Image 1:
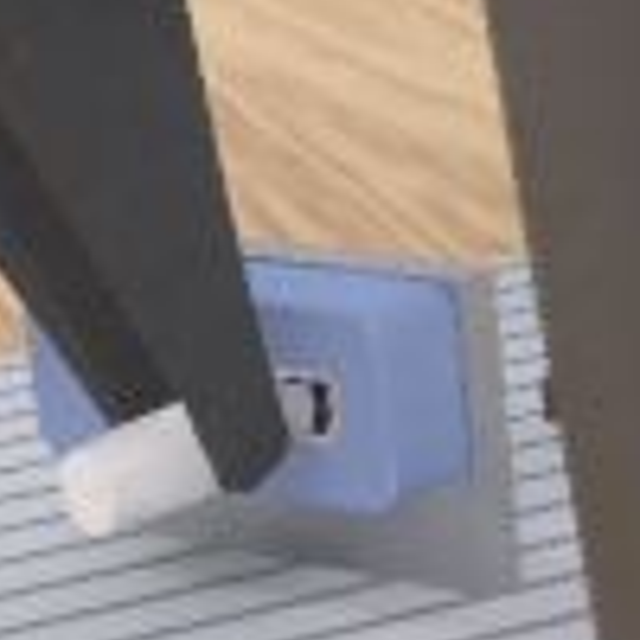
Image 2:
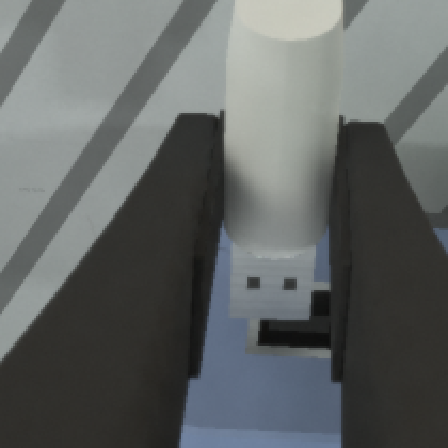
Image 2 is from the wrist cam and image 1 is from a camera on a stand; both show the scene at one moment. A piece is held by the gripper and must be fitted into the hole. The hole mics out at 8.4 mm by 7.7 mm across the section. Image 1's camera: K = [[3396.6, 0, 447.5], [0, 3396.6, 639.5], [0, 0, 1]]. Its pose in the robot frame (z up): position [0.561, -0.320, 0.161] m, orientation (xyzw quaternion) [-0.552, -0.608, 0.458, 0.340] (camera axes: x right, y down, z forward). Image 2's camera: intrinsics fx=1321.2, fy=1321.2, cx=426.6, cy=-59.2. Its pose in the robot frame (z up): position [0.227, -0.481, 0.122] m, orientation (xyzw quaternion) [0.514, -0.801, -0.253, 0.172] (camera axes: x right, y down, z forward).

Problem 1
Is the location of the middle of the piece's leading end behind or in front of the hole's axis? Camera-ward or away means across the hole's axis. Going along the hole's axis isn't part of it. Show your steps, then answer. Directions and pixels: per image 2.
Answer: Image 2: leading end at (271, 291), hole at (299, 318)
Image 1: leading end at (293, 409), hole at (308, 406)
Let g be the gap along the axis, d the offset away from image 2's camera, and s the offset to the right in image 2
s ≈ -3.2 mm
In image 2 it looks 2.4 mm out along the axis: 0.62 g + 0.78 d + 0.01 s = 2.4
In image 1 it looks -0.5 mm across the axis (down is positive): 0.93 d - 0.38 s = -0.5
Solving: g = 6.2 mm, d = -1.8 mm
So: In front
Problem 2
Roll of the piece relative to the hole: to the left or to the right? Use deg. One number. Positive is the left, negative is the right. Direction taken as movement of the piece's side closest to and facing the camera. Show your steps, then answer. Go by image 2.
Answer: Across its leading end, its midline runs from (232, 290) to (310, 293)
Matched to the hole, that would run from (232, 289) to (310, 293)
So it's rolled about 2° to the right
So: -2
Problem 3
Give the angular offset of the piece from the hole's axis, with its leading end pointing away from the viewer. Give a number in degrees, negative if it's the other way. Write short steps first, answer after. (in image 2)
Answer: If it were straight, the piece would be seen about 39° from end-on
It's seen about 39° from end-on
Its tail end leans 39 - 39 = 0°
So: 0
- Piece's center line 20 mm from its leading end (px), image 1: (190, 451)
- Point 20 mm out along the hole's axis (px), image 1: (207, 448)
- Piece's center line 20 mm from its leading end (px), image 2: (279, 153)
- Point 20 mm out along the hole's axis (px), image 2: (310, 186)
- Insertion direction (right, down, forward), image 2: [-0.11, 0.81, 0.58]
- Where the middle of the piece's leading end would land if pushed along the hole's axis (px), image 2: (268, 330)
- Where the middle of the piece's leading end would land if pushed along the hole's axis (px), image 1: (324, 396)
